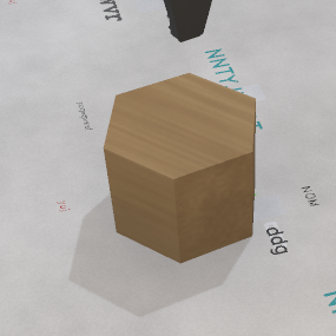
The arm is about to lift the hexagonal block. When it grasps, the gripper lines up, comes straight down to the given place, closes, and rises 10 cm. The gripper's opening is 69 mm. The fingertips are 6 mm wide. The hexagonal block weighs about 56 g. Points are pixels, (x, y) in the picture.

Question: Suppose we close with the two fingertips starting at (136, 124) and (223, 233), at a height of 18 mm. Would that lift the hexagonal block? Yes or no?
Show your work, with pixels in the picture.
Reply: Way in: clear.
The fingers overlap it by 23 mm from their tips.
Width at the pads: 50 mm
Once gripped, the pads press on it head-on.
Weight: about 56 g
Center of mass: (184, 166), 4 mm horizontally from the middle of where it's gripped
The pads can hold that.
Answer: Yes
